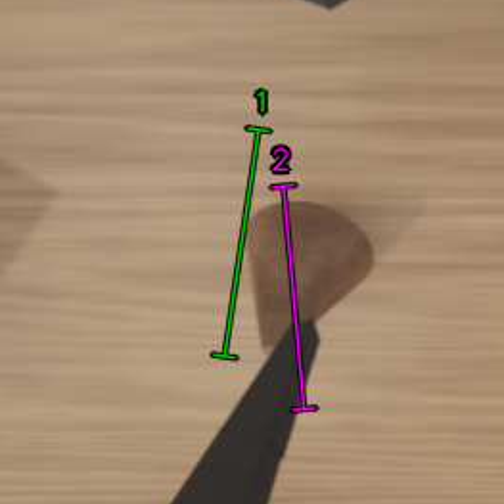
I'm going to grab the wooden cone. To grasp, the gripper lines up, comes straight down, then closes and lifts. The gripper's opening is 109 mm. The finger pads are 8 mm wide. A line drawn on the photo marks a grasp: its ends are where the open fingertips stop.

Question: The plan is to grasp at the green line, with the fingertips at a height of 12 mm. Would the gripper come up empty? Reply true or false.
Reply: true
